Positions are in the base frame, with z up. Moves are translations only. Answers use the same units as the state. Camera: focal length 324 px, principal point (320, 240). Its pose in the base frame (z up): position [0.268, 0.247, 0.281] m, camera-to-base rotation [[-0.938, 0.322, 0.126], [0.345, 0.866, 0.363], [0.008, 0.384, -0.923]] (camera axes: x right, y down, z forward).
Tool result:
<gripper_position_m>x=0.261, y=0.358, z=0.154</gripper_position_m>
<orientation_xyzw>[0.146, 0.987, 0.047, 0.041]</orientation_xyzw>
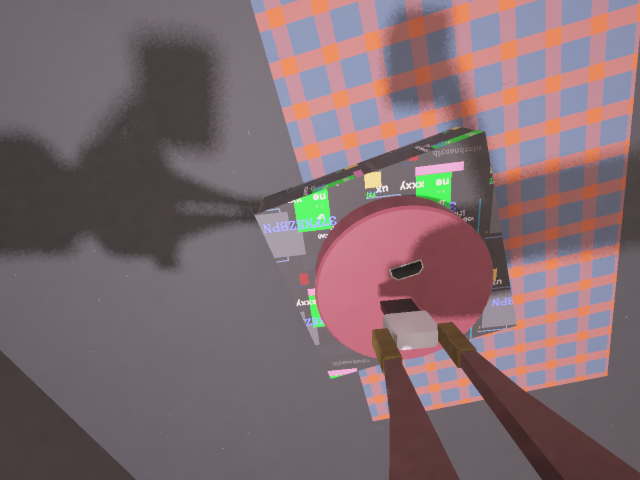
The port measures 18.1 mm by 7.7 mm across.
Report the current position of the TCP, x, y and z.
x=0.261, y=0.358, z=0.154
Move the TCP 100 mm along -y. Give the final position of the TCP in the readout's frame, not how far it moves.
x=0.261, y=0.258, z=0.154
